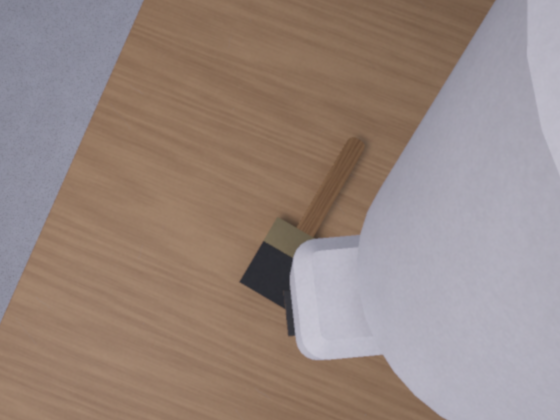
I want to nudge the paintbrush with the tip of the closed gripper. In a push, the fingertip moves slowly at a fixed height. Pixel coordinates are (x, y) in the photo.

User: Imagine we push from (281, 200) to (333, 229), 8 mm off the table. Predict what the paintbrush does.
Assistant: It slides, and turns clockwise by about 30° (seen from above).
